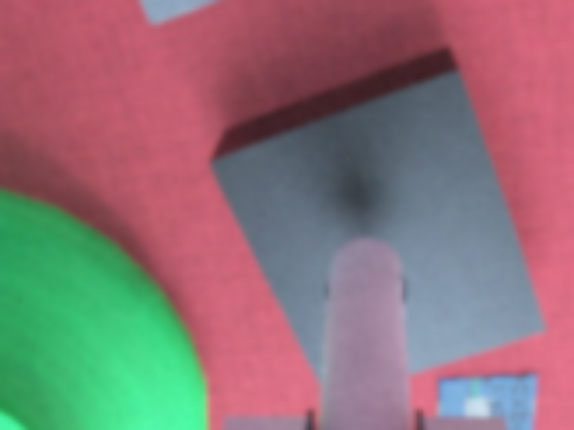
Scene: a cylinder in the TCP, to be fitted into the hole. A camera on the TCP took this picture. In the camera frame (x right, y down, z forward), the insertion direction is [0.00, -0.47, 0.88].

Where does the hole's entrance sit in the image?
[366, 291]
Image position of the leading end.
[365, 265]
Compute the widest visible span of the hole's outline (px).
80 px
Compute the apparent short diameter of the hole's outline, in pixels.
69 px
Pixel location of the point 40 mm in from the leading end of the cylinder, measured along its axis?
[365, 385]
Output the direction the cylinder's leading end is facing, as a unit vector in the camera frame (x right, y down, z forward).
[0.00, -0.47, 0.88]
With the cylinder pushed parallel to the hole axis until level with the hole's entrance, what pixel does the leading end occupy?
[365, 241]
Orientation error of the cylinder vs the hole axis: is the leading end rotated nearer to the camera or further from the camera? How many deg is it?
0 deg
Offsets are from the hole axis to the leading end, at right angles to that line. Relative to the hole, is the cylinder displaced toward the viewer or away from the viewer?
Toward the viewer
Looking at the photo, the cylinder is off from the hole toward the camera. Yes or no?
Yes
